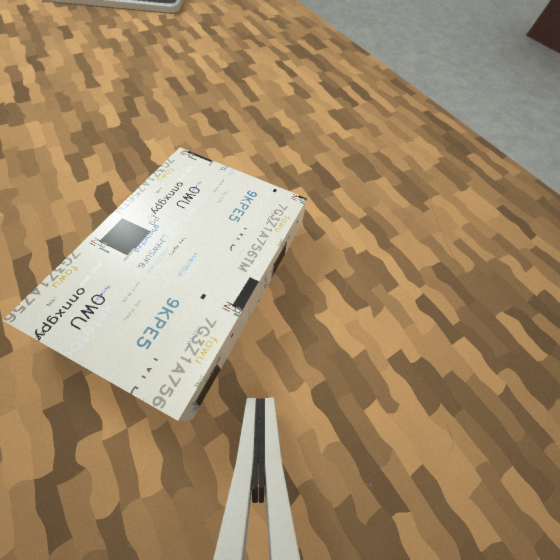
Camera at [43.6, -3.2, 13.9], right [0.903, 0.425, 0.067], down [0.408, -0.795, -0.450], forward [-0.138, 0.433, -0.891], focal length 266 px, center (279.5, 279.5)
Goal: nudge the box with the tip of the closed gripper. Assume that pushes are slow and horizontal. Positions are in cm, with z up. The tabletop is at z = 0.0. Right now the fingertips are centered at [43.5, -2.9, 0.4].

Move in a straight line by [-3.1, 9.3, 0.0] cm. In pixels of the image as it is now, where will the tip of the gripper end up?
[284, 233]

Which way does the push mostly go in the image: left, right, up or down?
up

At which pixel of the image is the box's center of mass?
[185, 262]

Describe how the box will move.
It slides, and turns counterclockwise by about 10° (seen from above).

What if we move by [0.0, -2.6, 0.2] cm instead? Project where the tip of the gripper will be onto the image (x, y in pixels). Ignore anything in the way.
[231, 468]

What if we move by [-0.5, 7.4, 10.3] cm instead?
[387, 64]
